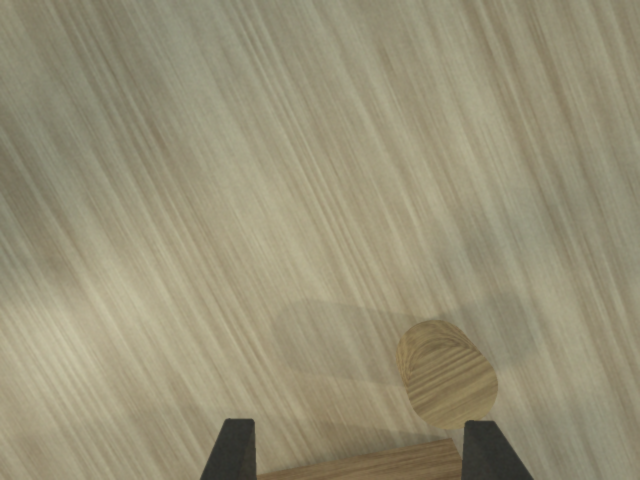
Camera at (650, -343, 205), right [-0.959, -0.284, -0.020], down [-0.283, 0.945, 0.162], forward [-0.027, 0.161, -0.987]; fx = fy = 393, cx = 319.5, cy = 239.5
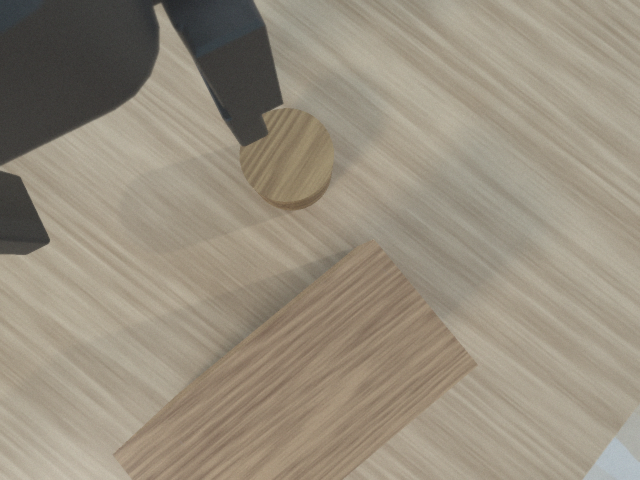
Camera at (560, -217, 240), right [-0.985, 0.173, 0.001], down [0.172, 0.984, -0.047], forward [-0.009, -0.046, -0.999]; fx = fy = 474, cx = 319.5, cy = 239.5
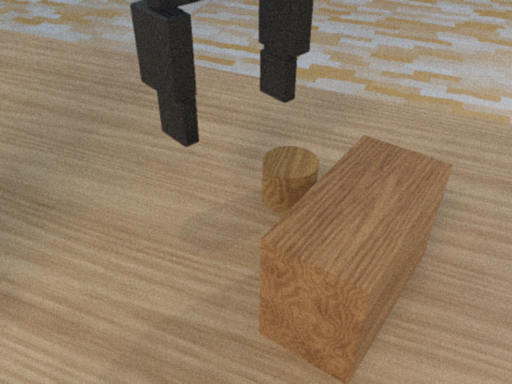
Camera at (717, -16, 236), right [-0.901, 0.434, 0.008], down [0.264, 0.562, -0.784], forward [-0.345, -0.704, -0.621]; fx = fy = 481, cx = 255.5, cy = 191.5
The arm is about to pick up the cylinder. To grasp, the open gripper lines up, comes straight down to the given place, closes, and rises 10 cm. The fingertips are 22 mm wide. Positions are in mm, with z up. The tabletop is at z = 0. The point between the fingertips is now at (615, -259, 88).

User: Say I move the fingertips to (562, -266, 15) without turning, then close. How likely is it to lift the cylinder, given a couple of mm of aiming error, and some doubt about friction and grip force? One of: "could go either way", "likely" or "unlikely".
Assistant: likely

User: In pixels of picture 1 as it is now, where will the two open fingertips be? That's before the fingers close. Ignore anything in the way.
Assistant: (382, 369) and (515, 370)
